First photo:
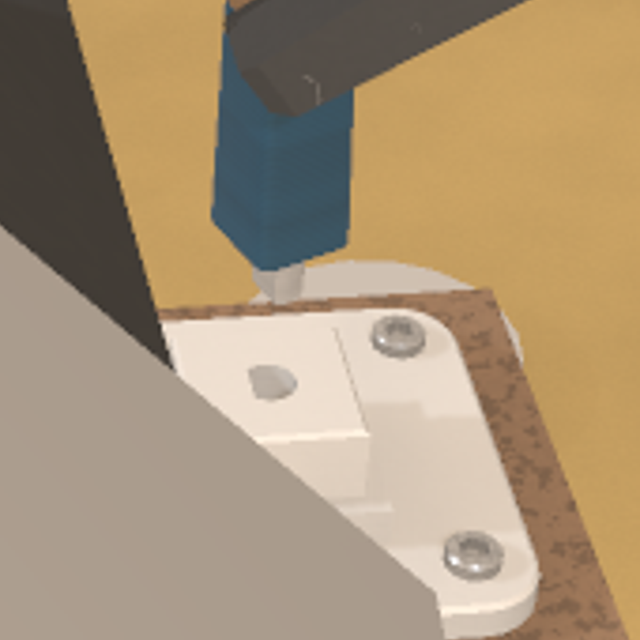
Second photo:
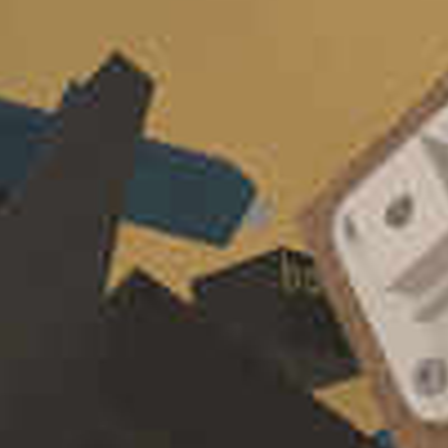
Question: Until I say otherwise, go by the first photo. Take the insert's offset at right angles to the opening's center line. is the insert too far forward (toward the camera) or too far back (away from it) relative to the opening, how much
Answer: too far forward, 8.3 mm

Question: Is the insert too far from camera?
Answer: No
